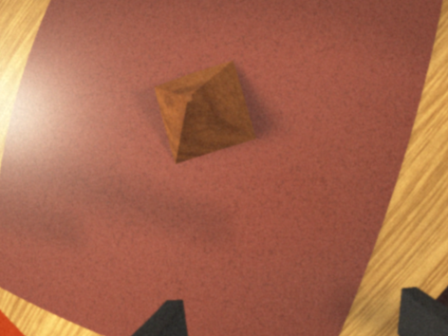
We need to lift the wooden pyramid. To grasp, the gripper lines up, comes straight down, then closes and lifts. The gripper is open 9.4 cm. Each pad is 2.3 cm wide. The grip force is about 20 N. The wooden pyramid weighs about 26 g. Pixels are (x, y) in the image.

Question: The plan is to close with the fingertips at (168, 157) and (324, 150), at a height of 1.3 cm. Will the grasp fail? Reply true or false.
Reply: true
